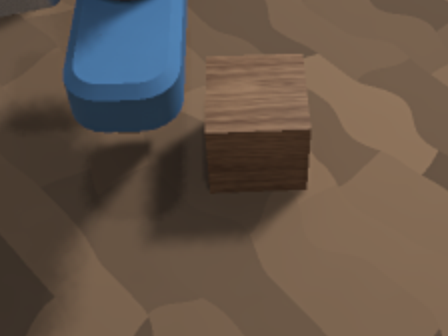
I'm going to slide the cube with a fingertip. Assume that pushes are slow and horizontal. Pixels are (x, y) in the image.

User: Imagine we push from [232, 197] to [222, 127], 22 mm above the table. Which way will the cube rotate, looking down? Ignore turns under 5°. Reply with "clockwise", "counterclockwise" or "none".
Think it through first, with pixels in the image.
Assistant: In the image, it goes mostly up.
The center of mass is at [256, 123]. Projected to the push's height, it's at [256, 129].
The push's line passes left of the center of mass.
Pushing up, left of the center of mass, turns it clockwise.
Answer: clockwise
